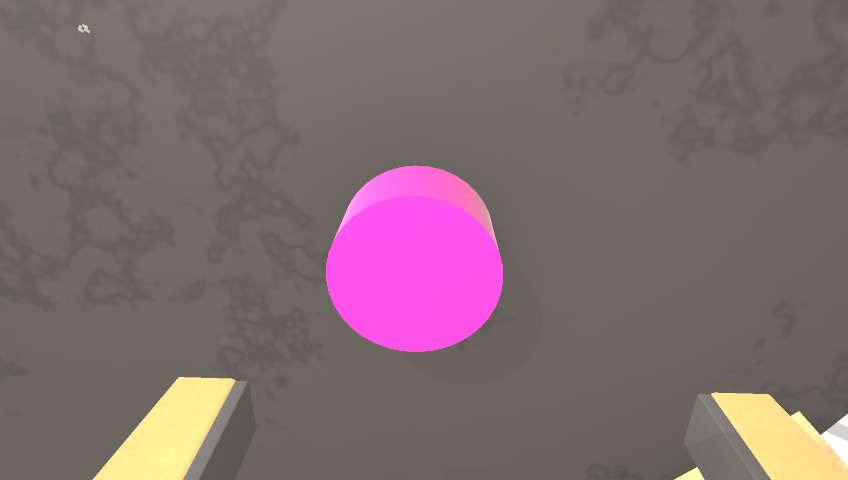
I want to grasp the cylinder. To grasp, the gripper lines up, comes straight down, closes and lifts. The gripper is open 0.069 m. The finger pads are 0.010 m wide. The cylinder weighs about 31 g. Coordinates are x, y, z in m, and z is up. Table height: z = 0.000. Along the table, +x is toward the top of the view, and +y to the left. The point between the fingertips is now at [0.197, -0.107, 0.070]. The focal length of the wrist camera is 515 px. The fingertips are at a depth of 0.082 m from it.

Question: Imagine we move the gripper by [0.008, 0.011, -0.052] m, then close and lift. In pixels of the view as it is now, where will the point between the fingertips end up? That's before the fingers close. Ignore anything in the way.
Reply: [414, 234]

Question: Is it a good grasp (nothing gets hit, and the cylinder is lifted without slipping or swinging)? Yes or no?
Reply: Yes
